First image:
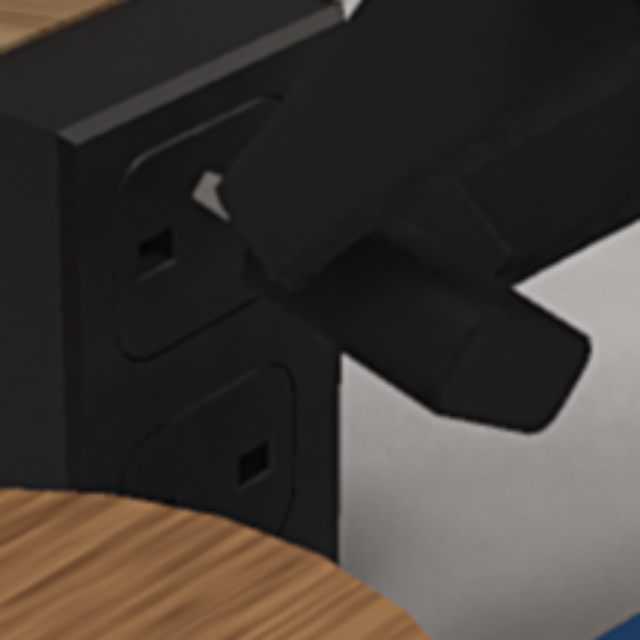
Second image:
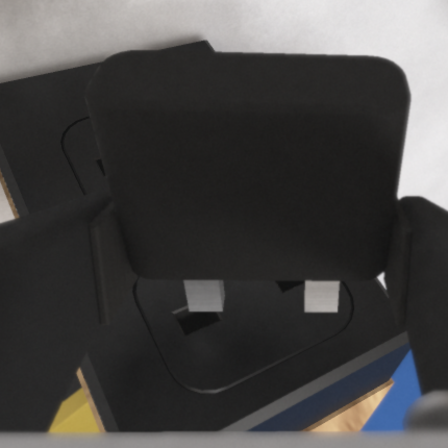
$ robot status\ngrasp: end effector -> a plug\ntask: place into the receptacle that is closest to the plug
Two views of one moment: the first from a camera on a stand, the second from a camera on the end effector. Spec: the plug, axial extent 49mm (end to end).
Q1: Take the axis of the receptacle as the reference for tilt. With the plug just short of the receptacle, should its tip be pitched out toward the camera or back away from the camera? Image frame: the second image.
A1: Back away from the camera
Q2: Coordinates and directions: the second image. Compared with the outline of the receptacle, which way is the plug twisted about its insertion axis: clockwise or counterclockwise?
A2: It's twisted clockwise.
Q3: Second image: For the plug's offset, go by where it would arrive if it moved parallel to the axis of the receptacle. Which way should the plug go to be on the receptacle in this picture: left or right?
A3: left
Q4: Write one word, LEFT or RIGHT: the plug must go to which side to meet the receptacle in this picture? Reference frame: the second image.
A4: LEFT
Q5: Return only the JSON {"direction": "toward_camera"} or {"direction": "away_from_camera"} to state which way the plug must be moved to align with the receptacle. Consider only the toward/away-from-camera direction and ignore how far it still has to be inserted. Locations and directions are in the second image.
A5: {"direction": "away_from_camera"}
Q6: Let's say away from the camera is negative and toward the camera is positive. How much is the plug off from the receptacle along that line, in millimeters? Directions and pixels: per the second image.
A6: +5.4 mm
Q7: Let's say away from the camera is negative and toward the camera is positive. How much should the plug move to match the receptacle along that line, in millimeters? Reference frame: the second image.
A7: -5.4 mm
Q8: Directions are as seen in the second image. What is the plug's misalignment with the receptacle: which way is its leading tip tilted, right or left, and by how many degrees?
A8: Right, 9 degrees
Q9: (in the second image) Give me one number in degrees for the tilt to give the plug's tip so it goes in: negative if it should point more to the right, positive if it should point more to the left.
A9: +9°
